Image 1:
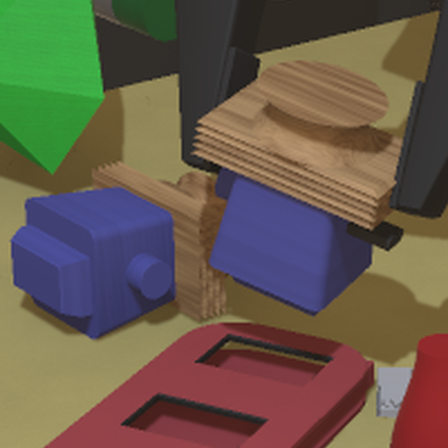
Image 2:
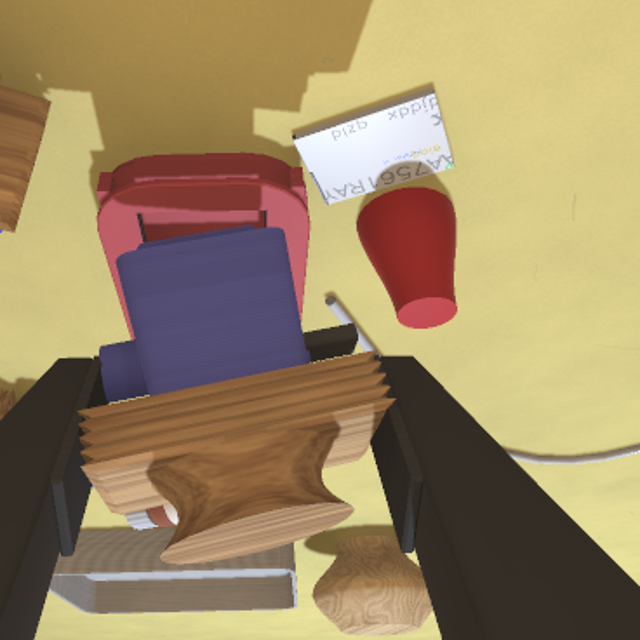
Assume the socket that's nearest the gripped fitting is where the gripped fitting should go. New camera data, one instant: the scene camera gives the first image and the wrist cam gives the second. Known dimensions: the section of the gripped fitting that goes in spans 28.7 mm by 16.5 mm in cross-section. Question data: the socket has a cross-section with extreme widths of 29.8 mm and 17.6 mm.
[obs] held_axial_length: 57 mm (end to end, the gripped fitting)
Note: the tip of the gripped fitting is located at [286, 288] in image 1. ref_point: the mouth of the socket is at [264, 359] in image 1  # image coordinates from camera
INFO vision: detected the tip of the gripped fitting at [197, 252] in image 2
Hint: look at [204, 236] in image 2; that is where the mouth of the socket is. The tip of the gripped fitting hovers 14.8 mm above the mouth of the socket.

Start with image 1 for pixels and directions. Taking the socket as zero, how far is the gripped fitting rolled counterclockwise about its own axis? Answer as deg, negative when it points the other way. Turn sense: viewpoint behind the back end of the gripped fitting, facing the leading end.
-1.7
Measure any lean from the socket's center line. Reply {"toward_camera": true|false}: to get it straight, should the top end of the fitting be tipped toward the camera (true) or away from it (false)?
{"toward_camera": false}
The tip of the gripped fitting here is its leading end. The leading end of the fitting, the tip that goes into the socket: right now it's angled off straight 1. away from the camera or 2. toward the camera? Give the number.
1
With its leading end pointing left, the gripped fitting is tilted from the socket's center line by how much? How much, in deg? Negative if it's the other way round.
8.8
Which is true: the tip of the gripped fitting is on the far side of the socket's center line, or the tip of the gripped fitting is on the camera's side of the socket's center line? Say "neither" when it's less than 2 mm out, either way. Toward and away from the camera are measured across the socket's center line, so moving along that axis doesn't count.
Far side
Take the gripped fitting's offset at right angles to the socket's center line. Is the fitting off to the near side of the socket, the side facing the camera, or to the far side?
far
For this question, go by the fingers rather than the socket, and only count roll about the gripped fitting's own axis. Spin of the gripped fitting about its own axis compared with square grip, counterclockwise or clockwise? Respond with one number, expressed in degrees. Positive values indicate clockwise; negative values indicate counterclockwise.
0.6
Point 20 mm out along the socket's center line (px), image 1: [264, 288]
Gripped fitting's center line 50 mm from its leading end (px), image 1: [318, 118]
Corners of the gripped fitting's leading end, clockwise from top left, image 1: [234, 281], [259, 260], [337, 294], [313, 317]
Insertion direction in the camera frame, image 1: [-0.03, 0.87, 0.49]
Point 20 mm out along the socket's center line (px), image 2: [201, 304]
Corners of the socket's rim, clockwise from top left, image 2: [138, 214], [264, 211], [264, 256], [149, 259]
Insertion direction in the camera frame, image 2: [-0.01, -0.76, 0.65]
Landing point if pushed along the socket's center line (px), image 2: [199, 201]
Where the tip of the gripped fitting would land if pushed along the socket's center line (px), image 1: [286, 339]
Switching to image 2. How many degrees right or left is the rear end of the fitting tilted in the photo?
12.1° right.
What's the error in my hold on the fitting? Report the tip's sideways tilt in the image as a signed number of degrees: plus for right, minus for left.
-12.1°
